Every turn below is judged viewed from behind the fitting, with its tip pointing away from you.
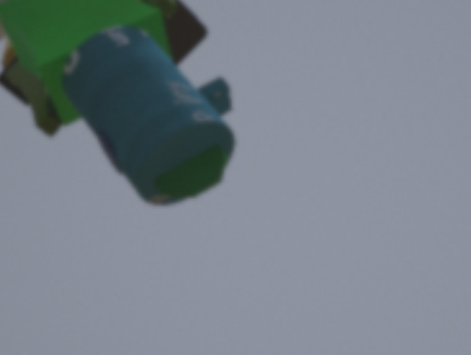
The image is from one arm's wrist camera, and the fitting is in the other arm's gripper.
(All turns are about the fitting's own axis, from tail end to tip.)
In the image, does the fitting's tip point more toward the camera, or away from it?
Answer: Toward

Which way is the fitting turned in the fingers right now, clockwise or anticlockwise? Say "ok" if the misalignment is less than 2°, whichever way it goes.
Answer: Anticlockwise
